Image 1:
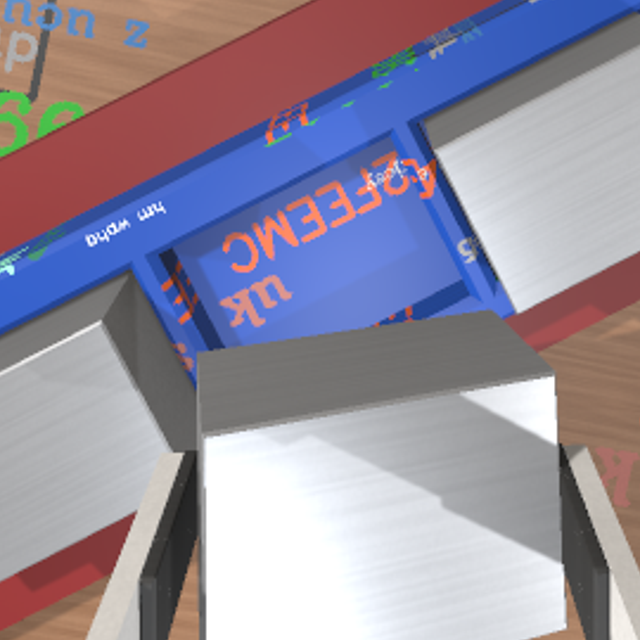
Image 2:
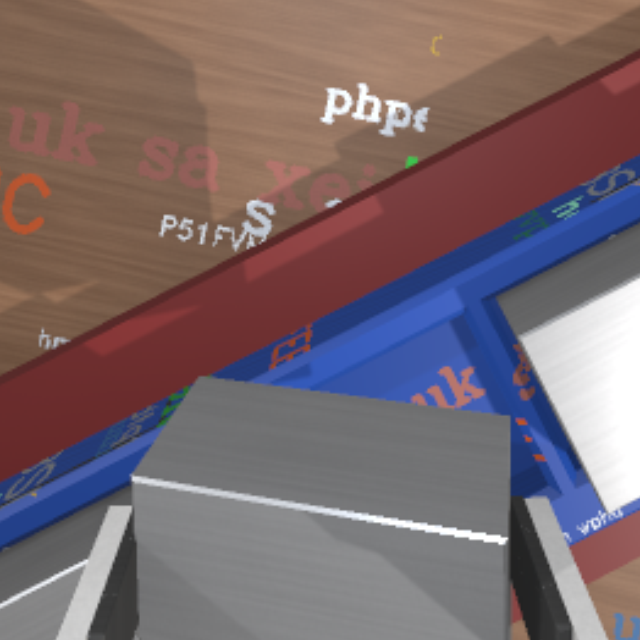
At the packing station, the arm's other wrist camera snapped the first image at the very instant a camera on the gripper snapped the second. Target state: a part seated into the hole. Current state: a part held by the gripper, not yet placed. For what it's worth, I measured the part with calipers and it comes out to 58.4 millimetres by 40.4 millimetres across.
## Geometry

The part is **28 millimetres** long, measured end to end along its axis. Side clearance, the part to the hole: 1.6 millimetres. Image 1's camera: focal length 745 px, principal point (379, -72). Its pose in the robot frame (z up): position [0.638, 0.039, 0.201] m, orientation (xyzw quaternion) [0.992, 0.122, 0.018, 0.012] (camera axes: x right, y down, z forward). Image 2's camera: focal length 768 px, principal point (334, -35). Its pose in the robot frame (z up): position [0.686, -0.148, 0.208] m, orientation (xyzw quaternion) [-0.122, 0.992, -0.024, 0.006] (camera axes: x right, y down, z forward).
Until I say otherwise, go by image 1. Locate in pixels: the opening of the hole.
(315, 279)
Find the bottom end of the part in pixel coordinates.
(353, 438)
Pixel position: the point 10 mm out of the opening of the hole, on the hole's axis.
(312, 301)
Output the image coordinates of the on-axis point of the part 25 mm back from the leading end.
(389, 526)
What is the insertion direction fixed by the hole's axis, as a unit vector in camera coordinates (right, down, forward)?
[-0.03, -0.03, 1.00]
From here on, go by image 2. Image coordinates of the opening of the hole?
(388, 465)
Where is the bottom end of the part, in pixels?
(350, 496)
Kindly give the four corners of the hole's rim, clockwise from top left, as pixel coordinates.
(225, 440), (464, 317), (551, 491), (310, 616)
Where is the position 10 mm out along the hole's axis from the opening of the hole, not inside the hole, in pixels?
(391, 493)
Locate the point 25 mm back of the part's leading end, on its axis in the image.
(315, 617)
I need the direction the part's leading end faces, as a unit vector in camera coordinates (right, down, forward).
[0.24, -0.08, 0.97]
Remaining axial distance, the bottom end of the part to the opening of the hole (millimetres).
33.8 mm
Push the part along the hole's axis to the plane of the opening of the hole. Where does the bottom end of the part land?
(348, 402)
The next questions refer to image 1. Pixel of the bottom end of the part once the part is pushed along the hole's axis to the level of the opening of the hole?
(353, 337)
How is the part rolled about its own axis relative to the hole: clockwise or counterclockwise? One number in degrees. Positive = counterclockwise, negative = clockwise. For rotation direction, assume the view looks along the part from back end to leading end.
-26
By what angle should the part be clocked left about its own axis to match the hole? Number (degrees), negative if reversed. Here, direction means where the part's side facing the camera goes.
26
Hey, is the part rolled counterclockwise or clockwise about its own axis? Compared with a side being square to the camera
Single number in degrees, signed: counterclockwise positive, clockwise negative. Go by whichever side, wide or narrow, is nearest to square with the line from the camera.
-21
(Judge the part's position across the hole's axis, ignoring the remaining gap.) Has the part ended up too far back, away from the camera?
Yes
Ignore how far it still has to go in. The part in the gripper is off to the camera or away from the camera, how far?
Away from the camera, 13.5 mm.
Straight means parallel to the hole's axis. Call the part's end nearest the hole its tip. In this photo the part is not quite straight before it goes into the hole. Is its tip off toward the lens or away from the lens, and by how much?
Away from the lens, 8°
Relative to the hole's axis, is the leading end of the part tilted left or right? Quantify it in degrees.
left, 13 degrees
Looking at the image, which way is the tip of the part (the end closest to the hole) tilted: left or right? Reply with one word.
left
